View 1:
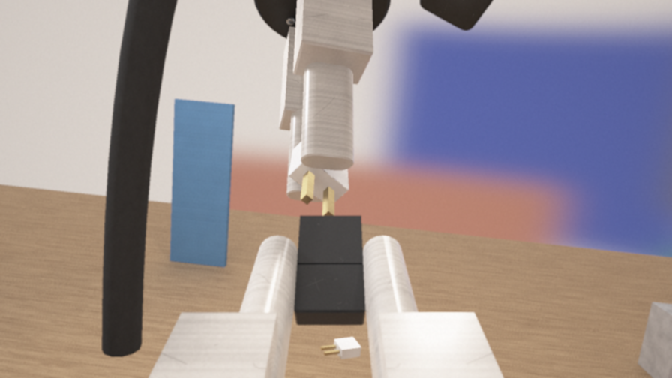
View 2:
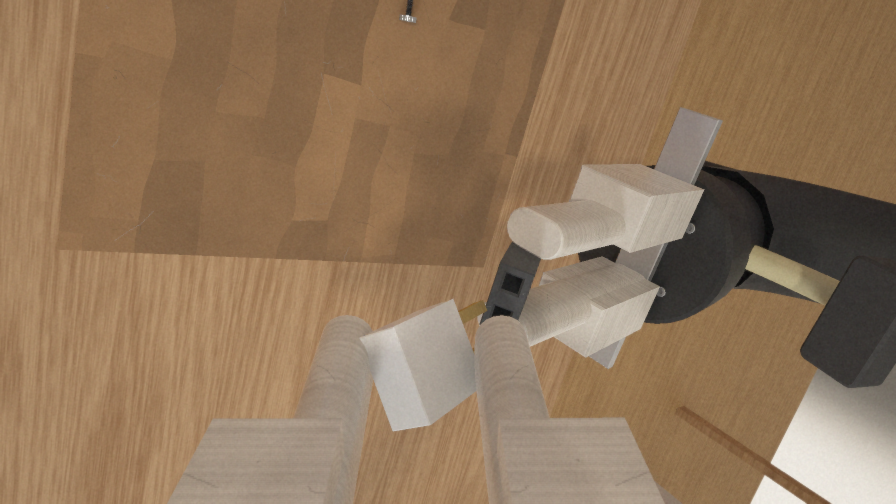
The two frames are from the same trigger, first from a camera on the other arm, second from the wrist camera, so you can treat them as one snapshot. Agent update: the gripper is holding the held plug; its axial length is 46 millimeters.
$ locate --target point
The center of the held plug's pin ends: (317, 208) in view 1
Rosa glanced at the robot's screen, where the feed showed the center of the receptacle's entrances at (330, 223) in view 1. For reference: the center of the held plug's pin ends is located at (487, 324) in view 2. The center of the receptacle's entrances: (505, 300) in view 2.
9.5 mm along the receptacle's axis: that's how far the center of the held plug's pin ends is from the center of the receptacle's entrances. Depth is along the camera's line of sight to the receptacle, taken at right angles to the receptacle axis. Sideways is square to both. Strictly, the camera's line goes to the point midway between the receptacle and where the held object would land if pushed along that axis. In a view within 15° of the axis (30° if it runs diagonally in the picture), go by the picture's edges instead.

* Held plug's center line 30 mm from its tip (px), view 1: (319, 172)
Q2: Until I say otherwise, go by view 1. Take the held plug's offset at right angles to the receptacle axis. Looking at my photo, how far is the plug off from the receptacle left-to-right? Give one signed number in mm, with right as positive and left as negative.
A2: -5.4 mm
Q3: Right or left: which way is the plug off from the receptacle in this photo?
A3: It's off to the left.
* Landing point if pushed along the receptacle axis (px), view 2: (493, 312)
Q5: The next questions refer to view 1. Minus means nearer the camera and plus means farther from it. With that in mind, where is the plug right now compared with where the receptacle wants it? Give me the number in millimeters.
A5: +2.7 mm
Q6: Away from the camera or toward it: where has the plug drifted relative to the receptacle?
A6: Away from it
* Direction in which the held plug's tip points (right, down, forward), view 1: [0.01, 0.52, -0.85]
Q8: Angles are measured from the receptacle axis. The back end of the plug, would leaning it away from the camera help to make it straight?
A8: No
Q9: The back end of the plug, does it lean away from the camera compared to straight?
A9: Yes
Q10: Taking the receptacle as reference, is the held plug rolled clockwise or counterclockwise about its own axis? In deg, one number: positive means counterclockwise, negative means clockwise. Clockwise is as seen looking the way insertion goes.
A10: 43.0
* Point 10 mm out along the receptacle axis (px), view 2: (499, 313)
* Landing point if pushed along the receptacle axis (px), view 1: (317, 227)
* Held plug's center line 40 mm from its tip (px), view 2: (408, 371)
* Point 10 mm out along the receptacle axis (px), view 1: (331, 203)
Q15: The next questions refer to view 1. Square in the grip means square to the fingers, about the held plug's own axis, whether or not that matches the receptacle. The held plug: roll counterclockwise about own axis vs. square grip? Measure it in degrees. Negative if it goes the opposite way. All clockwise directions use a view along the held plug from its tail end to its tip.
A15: 26.0
